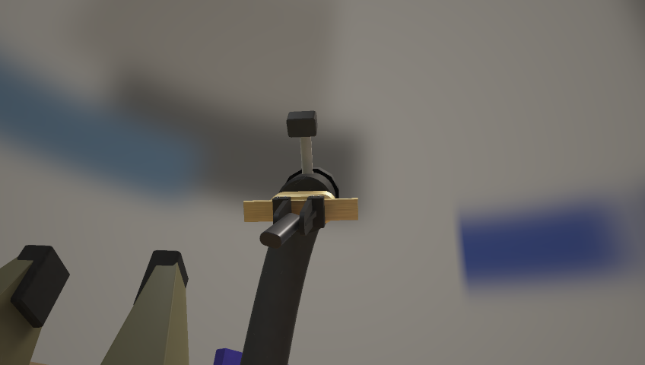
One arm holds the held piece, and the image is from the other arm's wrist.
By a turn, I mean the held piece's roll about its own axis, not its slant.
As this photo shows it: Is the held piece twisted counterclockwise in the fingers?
No

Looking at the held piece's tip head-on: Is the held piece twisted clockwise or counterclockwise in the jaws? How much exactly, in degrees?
Clockwise, 18.9°
